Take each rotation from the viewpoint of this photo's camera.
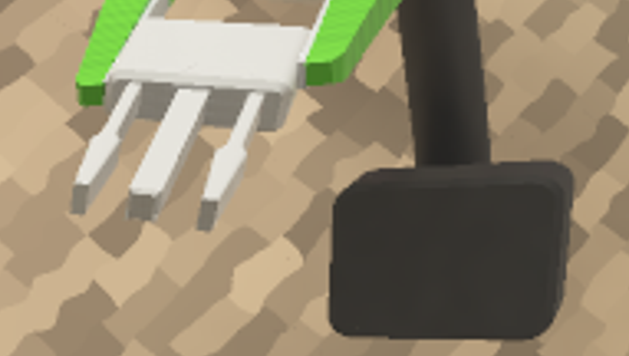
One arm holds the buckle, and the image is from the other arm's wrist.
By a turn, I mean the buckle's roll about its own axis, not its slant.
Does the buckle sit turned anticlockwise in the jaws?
no
